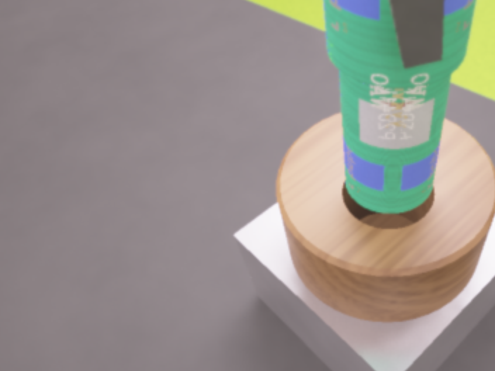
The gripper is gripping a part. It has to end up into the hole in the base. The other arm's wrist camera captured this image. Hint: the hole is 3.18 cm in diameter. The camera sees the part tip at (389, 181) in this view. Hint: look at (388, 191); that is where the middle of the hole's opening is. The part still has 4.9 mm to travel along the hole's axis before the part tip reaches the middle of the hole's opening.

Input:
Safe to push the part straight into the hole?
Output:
Yes. It's lined up and straight, so guide it straight in.
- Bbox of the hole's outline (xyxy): [342, 157, 434, 229]
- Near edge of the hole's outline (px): (386, 229)
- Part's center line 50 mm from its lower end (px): (396, 52)
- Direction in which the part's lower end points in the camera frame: [0.01, 0.60, 0.80]
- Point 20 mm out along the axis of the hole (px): (390, 150)
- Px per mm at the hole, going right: 2.9
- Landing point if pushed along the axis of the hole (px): (388, 191)
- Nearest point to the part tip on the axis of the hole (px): (388, 182)
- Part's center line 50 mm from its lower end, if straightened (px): (396, 52)
